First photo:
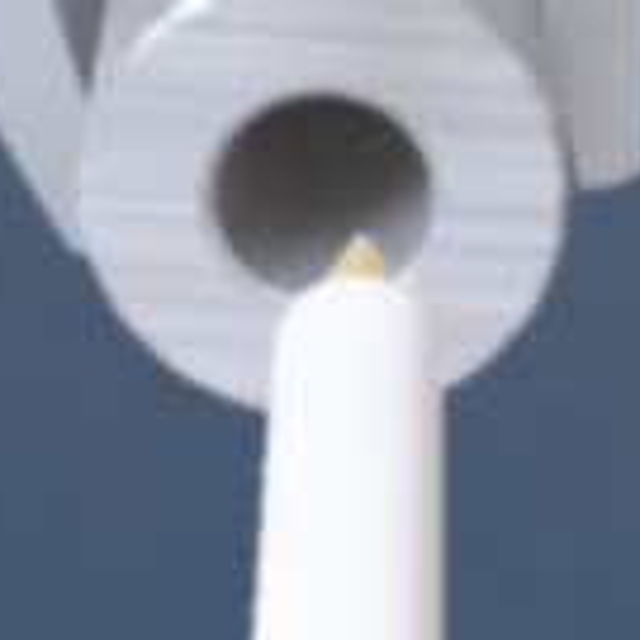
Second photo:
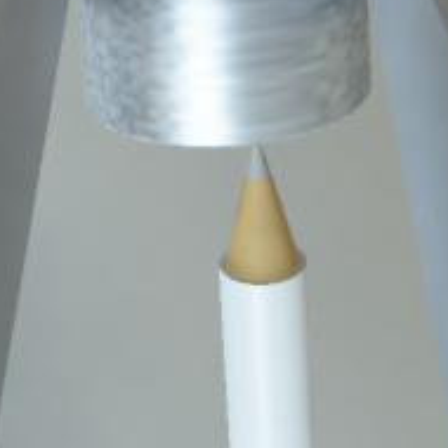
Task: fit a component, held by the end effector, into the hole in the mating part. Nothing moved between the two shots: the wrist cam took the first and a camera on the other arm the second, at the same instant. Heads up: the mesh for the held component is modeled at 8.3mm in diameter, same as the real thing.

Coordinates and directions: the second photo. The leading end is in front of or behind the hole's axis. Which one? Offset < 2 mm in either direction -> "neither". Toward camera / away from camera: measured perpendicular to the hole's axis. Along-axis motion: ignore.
neither

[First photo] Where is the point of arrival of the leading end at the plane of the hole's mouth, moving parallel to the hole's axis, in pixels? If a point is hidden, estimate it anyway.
(364, 192)

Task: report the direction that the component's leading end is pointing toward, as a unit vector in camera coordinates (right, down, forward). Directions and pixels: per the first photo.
[0.01, -0.68, 0.74]

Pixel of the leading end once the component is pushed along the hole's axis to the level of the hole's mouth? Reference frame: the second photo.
(253, 89)

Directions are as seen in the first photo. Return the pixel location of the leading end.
(363, 241)

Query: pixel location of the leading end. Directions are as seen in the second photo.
(256, 144)

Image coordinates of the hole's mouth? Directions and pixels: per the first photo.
(323, 205)

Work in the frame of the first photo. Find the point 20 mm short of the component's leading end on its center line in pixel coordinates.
(355, 440)

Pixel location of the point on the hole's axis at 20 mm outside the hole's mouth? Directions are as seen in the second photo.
(239, 291)

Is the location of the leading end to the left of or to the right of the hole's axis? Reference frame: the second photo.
Right

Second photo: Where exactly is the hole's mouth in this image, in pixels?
(228, 89)

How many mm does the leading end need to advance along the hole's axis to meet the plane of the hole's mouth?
5.3 mm

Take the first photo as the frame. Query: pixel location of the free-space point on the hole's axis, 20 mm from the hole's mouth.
(312, 396)

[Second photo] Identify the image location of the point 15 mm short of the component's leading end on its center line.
(264, 295)

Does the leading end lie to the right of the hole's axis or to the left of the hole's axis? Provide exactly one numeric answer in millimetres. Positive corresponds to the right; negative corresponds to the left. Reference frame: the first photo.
2.2

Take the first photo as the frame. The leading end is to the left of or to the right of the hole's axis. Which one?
Right

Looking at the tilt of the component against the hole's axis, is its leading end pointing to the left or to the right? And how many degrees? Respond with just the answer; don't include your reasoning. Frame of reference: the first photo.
0°
